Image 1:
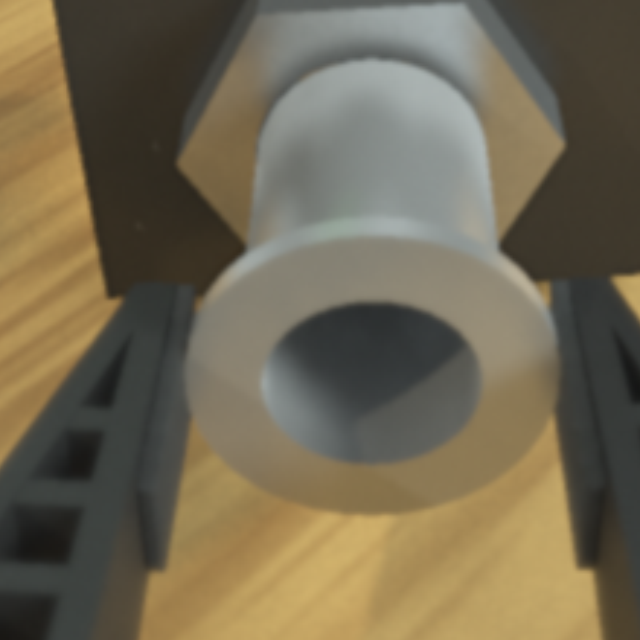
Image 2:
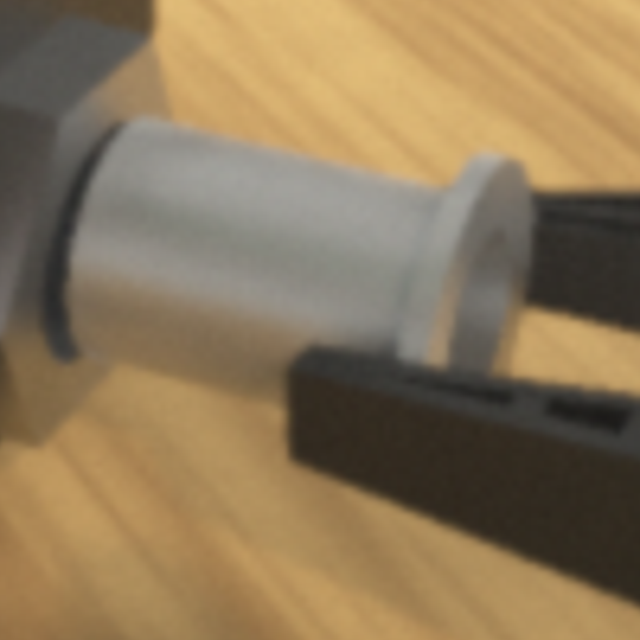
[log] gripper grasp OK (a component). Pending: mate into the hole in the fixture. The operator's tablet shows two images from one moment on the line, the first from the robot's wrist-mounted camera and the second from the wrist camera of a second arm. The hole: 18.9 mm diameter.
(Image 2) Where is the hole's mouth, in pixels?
(96, 242)
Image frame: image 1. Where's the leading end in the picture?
(372, 159)
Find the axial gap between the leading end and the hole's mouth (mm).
2 mm
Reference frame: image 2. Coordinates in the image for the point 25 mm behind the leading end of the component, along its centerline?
(437, 318)
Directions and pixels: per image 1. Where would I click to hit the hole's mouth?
(370, 156)
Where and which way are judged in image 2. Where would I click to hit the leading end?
(121, 236)
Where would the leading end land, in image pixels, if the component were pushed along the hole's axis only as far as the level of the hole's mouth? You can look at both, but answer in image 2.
(98, 230)
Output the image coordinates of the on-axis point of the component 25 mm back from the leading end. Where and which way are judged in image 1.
(372, 357)
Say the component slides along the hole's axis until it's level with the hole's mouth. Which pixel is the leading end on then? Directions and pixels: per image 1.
(371, 146)
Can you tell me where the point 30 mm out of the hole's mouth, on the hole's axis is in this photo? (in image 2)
(475, 356)
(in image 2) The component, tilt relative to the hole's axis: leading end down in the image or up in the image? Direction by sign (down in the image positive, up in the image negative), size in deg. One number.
2.0
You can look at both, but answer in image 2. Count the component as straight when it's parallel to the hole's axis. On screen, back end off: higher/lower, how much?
Higher, 2.0°
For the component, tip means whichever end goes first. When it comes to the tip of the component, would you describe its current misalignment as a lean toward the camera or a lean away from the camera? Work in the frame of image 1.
Away
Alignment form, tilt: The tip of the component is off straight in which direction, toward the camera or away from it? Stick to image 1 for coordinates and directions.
The tip is off straight by 2.2° away from the camera.
